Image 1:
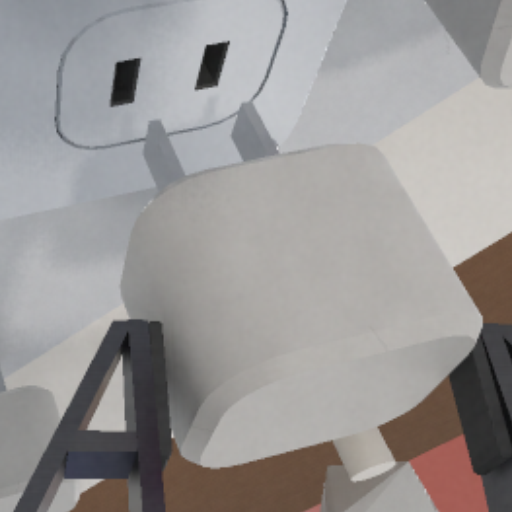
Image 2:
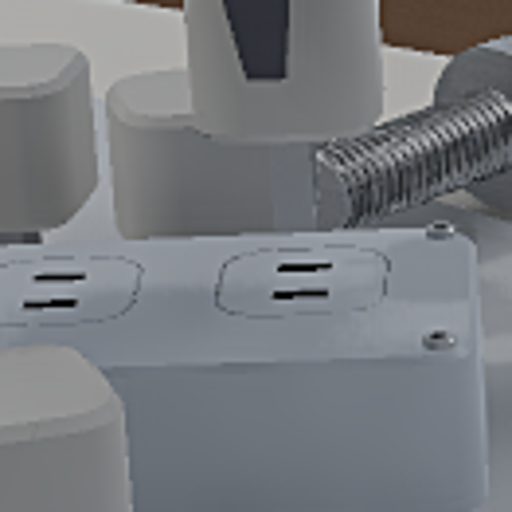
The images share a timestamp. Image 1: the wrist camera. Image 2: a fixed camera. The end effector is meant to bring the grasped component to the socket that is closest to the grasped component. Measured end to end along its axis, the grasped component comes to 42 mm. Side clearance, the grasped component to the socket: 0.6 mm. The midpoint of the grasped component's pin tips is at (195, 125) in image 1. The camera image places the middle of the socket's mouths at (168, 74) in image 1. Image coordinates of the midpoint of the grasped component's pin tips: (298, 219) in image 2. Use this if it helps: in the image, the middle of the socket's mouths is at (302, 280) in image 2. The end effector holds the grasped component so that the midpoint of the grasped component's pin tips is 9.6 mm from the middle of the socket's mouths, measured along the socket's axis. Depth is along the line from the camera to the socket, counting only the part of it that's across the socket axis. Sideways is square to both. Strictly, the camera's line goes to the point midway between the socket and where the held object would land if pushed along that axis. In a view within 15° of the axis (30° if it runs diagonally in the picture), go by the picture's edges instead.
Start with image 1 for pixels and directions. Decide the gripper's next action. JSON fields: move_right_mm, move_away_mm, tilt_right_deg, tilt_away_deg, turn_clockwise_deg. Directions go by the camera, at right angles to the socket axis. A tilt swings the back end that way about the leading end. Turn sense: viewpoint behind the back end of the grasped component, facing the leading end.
{"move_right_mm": -0.2, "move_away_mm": -0.1, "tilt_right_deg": 0, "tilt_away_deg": 0, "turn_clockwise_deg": 0}
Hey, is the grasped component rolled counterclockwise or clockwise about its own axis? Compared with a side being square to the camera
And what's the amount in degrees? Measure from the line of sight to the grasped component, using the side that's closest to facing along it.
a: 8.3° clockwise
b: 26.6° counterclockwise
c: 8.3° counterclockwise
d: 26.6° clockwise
d
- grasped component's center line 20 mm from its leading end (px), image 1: (253, 246)
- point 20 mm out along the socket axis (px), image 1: (222, 186)
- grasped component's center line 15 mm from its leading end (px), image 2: (290, 124)
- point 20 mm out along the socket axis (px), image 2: (292, 154)
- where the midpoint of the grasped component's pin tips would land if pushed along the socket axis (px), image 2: (302, 280)
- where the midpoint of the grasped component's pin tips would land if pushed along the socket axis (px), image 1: (170, 74)
